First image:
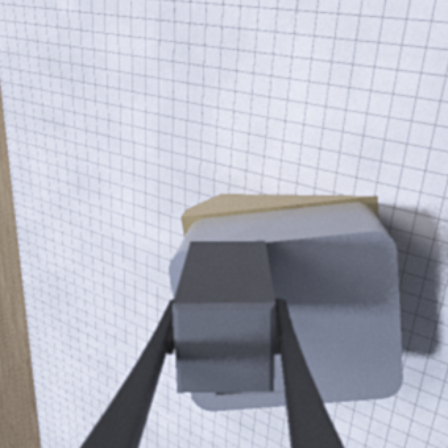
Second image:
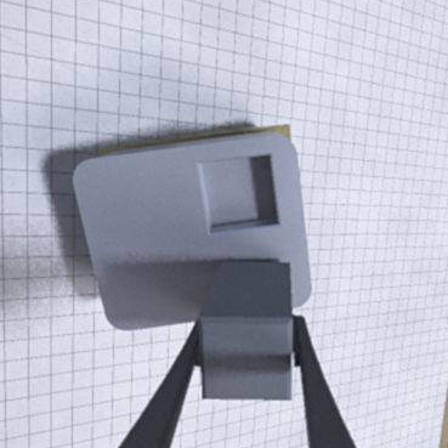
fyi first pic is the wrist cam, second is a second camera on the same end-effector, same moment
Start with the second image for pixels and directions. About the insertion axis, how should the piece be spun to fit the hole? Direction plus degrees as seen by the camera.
CCW 7°

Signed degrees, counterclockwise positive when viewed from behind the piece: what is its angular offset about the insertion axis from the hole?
-7

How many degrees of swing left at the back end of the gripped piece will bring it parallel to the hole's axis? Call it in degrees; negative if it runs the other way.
-4

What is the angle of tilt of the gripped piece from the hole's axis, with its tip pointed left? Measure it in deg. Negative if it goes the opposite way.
-4
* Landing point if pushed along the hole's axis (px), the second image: (256, 290)
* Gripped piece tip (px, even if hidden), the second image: (256, 292)
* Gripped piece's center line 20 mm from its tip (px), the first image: (227, 301)
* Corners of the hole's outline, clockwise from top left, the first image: (206, 336), (275, 330), (283, 391), (216, 396)
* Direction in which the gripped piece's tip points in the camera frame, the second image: [0.02, -0.27, 0.96]

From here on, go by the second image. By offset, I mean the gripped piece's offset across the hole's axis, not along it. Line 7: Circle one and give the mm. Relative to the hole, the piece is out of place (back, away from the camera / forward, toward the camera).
Back, away from the camera, 33 mm

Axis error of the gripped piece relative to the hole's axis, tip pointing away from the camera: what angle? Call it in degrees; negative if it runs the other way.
0
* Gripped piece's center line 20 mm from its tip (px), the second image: (252, 317)
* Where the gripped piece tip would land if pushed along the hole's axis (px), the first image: (229, 271)

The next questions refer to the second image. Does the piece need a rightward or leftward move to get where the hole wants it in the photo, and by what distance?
Leftward, 5 mm

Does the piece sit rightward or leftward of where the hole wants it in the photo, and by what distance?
Rightward, 5 mm
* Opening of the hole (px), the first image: (245, 364)
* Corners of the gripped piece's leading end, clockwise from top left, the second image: (225, 264), (286, 264), (286, 320), (227, 320)
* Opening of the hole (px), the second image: (239, 195)
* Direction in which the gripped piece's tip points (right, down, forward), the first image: [-0.02, -0.28, 0.96]
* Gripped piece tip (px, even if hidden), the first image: (228, 274)
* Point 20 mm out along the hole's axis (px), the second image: (238, 206)

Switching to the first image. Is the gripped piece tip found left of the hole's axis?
Yes

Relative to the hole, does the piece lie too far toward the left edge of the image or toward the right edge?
It lies too far toward the left edge.
